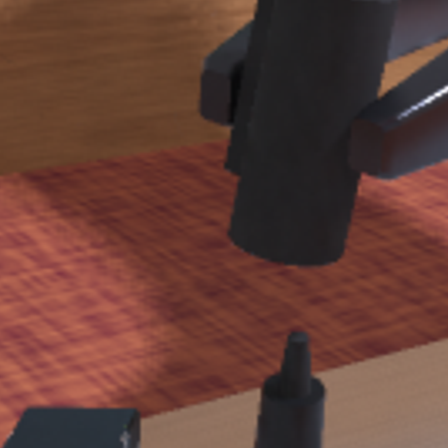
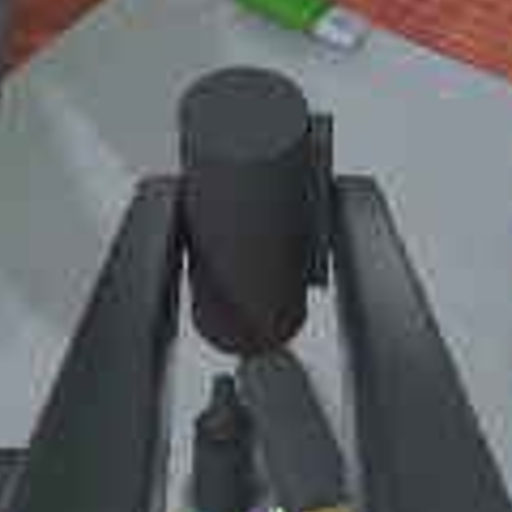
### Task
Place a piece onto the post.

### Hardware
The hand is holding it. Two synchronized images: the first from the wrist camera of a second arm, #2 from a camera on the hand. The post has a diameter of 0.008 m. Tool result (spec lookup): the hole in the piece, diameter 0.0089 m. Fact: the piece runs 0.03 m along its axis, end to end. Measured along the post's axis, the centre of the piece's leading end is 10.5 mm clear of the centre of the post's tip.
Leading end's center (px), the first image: (285, 245)
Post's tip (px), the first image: (298, 336)
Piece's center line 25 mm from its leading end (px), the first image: (331, 27)
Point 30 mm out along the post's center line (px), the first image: (322, 91)
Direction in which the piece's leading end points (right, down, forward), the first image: [-0.22, 0.95, 0.22]
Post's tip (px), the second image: (223, 380)
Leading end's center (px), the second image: (249, 308)
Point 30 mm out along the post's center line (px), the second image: (220, 158)
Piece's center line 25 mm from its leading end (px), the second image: (244, 146)
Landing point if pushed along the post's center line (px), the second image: (249, 382)
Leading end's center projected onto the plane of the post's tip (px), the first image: (278, 327)
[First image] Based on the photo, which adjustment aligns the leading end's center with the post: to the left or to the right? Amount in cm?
Right, 0.2 cm
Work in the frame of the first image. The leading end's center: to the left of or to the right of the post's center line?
Left
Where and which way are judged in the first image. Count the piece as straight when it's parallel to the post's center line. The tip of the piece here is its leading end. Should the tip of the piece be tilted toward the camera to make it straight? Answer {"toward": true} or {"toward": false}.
{"toward": false}
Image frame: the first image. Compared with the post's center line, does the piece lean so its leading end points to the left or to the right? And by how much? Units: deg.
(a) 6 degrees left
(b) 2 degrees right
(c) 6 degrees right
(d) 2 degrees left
a
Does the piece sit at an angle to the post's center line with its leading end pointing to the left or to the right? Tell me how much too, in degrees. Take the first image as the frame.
Left, 6 degrees
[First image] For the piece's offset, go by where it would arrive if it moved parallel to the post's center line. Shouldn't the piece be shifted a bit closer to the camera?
Yes
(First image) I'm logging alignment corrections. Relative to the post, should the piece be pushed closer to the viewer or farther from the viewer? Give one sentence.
It should be pushed closer to the viewer.
